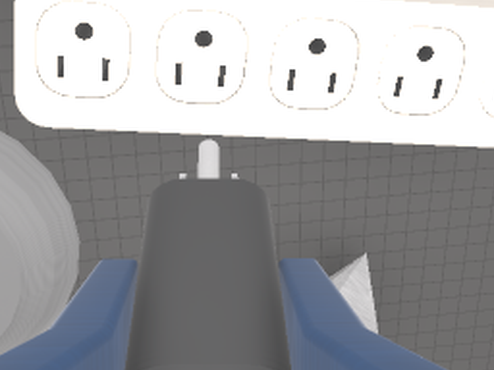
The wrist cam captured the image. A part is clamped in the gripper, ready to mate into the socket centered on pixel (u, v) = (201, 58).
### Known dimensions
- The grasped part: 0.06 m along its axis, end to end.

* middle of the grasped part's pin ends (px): [208, 165]
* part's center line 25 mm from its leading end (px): [208, 244]
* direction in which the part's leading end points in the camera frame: [-0.01, -0.48, 0.88]
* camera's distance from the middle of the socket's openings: 16.5 cm
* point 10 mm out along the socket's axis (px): [204, 70]
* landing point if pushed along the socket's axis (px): [199, 112]

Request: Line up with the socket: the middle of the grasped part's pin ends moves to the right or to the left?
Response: right

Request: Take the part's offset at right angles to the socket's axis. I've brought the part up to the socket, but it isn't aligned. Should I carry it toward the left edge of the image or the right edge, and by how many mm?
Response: The right edge, 4 mm

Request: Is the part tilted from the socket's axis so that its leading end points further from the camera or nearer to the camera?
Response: nearer

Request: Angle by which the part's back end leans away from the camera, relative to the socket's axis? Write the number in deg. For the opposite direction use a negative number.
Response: 9

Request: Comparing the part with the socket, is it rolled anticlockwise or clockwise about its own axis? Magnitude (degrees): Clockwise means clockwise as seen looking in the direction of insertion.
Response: 6 deg anticlockwise

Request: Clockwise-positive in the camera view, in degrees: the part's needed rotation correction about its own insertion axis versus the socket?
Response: 6°

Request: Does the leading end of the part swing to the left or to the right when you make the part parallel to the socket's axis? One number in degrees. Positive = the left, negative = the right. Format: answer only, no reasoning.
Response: 7

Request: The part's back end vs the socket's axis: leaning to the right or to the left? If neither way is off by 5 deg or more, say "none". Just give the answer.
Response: left

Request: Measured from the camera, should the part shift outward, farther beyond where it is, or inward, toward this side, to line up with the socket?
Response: Inward
